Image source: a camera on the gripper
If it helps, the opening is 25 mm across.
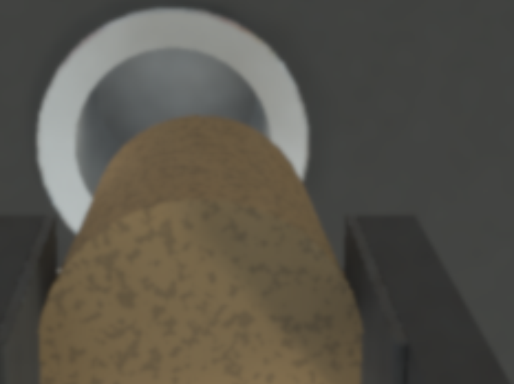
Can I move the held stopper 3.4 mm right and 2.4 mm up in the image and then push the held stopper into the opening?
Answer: Not yet. That move goes the wrong way. Shift the held stopper 3.4 mm left and 2.4 mm up in the image. Then push it straight in.
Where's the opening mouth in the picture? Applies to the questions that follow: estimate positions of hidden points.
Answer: (173, 146)
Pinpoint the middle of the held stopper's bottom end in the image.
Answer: (200, 222)
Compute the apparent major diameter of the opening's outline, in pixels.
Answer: 197 px
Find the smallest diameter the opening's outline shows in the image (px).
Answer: 192 px
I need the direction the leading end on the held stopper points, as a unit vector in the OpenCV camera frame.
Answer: [0.00, -0.31, 0.95]
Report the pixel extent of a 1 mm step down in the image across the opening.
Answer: 7.8
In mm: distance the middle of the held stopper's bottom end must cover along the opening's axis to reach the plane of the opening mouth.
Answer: Unclear when looking along the axis: roughly 24 to 43 mm. A look from the side would settle it.
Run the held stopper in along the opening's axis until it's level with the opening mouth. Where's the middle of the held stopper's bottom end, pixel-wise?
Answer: (199, 165)
